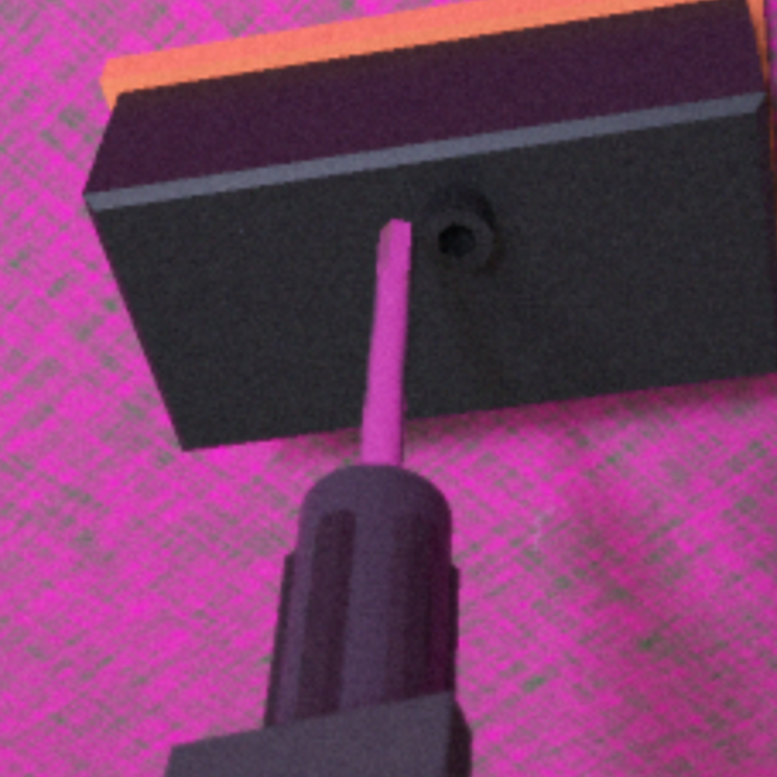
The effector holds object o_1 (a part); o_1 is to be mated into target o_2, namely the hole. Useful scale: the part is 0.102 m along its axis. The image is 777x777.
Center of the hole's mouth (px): (457, 240)
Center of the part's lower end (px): (399, 233)
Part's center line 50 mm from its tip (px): (375, 524)
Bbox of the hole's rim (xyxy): [437, 223, 476, 257]
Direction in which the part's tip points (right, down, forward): [0.00, -0.71, 0.71]
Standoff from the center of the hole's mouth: 10 mm
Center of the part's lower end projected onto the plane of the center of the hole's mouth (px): (403, 189)
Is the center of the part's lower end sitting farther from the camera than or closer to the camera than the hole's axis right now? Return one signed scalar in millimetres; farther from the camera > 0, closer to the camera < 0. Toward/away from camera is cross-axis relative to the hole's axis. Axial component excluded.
-7
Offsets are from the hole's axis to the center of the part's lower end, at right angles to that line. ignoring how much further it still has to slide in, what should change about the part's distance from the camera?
make it farther
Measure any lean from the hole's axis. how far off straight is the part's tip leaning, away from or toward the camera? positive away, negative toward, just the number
-2°
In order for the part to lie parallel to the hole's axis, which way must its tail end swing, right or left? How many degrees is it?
Left, 1 deg
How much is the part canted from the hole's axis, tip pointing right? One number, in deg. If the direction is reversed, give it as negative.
-1
